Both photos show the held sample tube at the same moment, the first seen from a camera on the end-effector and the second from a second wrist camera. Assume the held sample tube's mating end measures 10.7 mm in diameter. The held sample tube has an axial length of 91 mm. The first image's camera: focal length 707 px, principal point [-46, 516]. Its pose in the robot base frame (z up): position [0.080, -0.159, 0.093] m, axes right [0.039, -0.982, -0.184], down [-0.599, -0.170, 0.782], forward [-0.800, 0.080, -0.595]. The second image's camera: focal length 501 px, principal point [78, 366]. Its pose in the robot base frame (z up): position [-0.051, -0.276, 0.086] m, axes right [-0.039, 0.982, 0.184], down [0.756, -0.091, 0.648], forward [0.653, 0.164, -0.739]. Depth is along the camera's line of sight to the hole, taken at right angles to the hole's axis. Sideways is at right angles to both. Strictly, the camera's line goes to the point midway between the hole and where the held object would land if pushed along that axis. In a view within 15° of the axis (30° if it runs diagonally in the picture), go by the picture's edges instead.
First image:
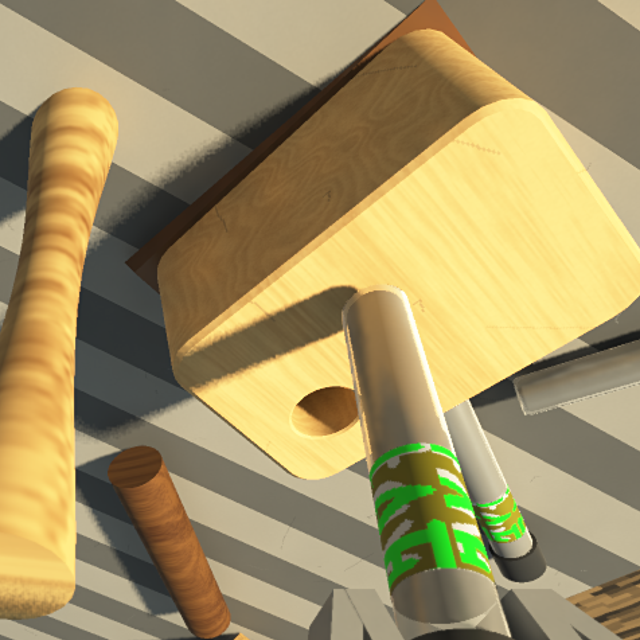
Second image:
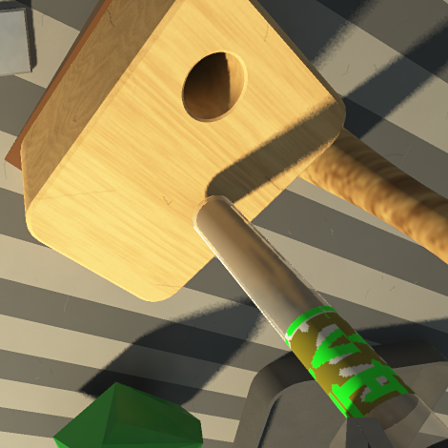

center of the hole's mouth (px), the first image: [326, 413]
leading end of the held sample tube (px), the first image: [373, 308]
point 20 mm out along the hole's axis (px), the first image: [350, 477]
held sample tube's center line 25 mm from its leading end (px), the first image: [393, 389]
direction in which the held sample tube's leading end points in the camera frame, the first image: [0.26, -0.71, 0.65]
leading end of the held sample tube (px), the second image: [210, 212]
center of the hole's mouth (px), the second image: [214, 88]
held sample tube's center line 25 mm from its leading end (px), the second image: [259, 268]
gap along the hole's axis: 4.7 mm
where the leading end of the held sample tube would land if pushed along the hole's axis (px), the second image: [204, 203]
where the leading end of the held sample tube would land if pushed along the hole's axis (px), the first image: [366, 295]
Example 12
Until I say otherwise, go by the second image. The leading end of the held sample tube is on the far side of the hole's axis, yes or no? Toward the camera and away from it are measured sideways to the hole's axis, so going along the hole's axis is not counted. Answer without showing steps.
yes
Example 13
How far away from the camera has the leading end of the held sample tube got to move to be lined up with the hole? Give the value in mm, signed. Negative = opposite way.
-23.3
